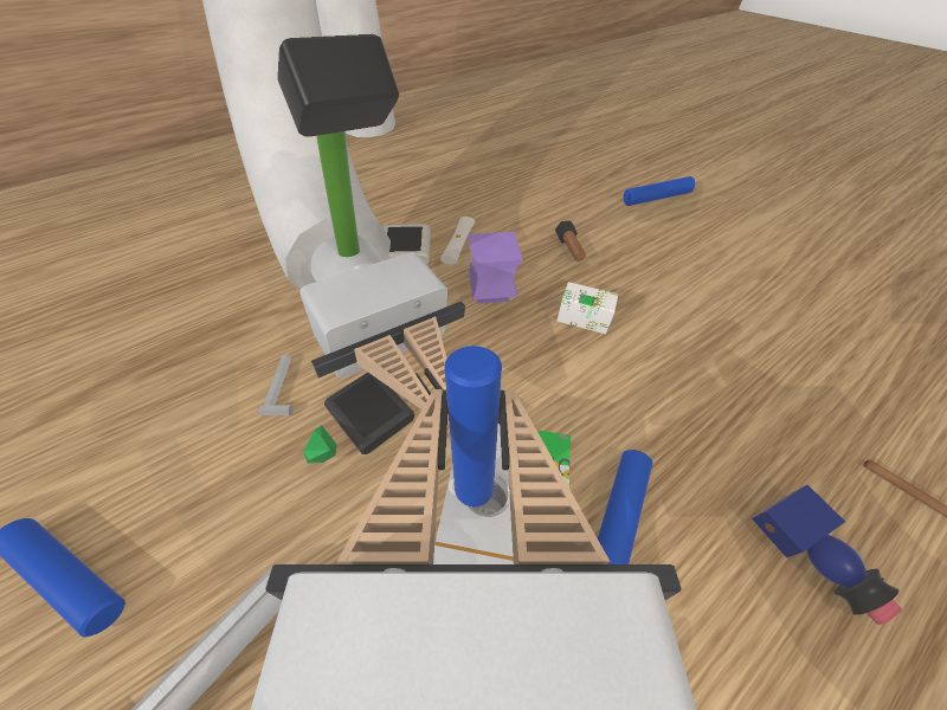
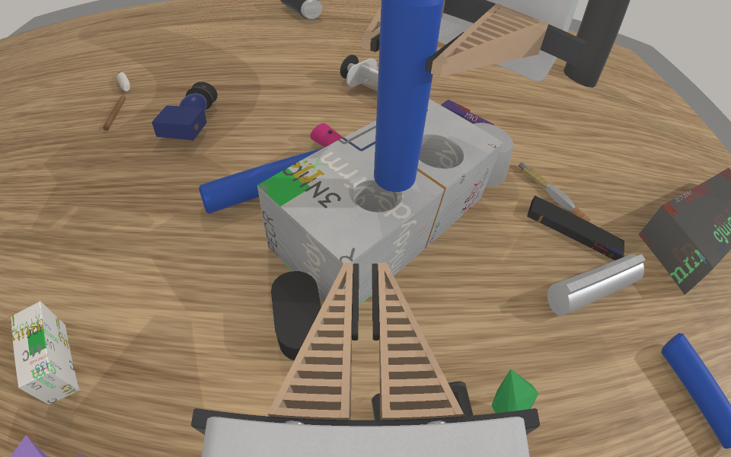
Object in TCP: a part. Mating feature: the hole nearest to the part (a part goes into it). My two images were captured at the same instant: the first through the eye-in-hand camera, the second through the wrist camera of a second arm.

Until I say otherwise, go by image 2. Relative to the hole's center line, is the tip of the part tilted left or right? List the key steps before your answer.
Tip at [394, 177]
50 mm back along its center line: [404, 82]
If it were straight, that would be at [413, 74]
The difference has a component of 7.8 px left
At about 2.91 px/mm, that's 7.8 / 2.91 = 2.7 mm
Its top leans asin(2.7 / 50) = 3° that way, so its tip points right
So: Right
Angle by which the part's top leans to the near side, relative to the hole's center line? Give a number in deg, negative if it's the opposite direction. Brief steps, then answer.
If it were straight, the part would be seen about 48° from end-on
It's seen about 41° from end-on
Its top leans 48 - 41 = 7° to the near side, so its tip points to the far side
So: 7
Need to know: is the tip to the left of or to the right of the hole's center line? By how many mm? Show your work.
Tip at [394, 177], hole at [375, 192]
Gap along the axis ≈ 10.9 mm
Pushed straight in, it lands at [391, 195]
Its miss has a component of 16.0 px right
Scale that way ≈ 2.21 px/mm
Offset = 16.0 / 2.21 = 7.2 mm
So: Right, 7.2 mm
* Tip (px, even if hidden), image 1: [474, 489]
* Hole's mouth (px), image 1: [487, 491]
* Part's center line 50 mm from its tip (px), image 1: [473, 425]
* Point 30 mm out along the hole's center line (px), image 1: [489, 467]
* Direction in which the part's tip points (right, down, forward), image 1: [0.00, 0.72, 0.70]
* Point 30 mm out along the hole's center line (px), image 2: [383, 139]
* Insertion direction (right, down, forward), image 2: [-0.08, 0.64, 0.77]
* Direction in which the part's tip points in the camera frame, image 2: [-0.01, 0.55, 0.84]
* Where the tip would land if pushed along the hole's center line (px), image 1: [474, 496]
